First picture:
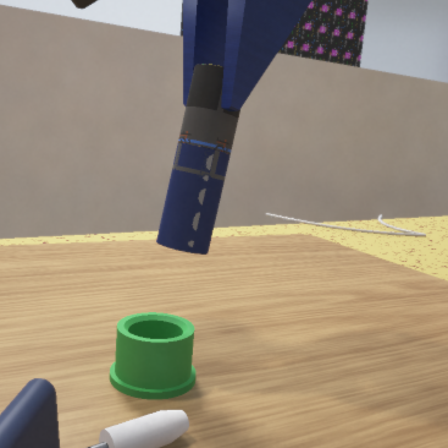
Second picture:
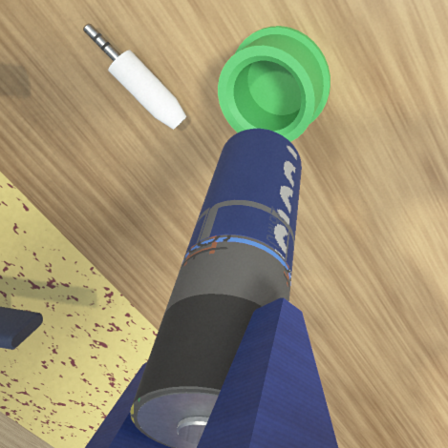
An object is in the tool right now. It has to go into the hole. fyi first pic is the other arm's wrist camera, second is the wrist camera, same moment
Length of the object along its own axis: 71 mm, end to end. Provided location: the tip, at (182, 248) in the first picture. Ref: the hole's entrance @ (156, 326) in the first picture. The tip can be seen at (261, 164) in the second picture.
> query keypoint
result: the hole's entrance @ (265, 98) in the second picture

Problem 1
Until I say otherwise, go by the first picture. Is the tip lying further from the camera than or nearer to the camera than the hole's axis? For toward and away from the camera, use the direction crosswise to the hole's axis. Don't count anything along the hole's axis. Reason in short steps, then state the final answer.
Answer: The first picture: tip at (182, 248), hole at (156, 326)
The second picture: tip at (261, 164), hole at (265, 98)
Let g be the gap along the axis, d the offset away from the first picture's camera, and s the offset to the right in the first picture
s ≈ 8.2 mm
In the first picture it looks 30.5 mm out along the axis: 0.93 g + 0.37 d - 0.01 s = 30.5
In the second picture it looks 13.0 mm out along the axis: 0.38 g - 0.69 d + 0.62 s = 13.0
Solving: g = 30.7 mm, d = 5.4 mm
Answer: Further

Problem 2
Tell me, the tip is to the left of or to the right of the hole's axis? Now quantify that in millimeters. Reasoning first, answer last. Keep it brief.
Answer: Tip at (182, 248), hole at (156, 326)
Gap along the axis ≈ 30.8 mm
Pushed straight in, it lands at (176, 322)
Its miss has a component of 20.6 px to the right
Scale that way ≈ 2.5 px/mm
Offset = 20.6 / 2.5 = 8.2 mm
Answer: Right, 8.2 mm

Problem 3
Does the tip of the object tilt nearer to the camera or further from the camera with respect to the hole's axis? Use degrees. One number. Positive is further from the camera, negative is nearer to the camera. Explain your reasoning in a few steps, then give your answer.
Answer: If it were straight, the object would be seen about 76° from end-on
It's seen about 83° from end-on
Its tail end leans 83 - 76 = 7° further from the camera, so its tip points nearer to the camera
Answer: -7

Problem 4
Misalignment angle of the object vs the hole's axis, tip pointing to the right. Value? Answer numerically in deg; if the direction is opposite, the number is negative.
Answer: -9
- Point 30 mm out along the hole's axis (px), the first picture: (160, 252)
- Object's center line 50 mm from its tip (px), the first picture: (209, 123)
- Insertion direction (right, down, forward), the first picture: [-0.07, 0.98, 0.19]
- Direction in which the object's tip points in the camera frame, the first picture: [-0.22, 0.97, 0.06]
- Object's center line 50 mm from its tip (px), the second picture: (228, 317)
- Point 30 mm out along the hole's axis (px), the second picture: (236, 133)
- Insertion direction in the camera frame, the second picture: [0.15, -0.56, 0.81]
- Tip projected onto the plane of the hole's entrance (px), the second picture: (286, 124)

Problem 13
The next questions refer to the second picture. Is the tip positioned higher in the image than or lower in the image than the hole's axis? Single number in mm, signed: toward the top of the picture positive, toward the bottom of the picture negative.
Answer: -7.7
